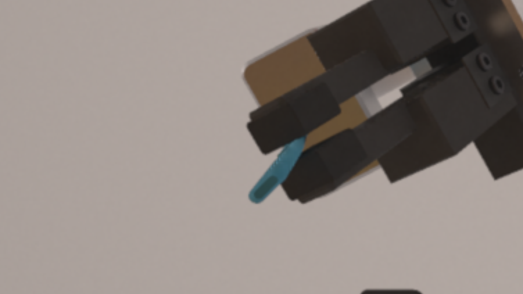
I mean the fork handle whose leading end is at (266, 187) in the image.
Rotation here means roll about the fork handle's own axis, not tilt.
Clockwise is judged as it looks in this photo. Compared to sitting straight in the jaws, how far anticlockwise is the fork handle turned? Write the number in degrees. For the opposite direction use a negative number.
17
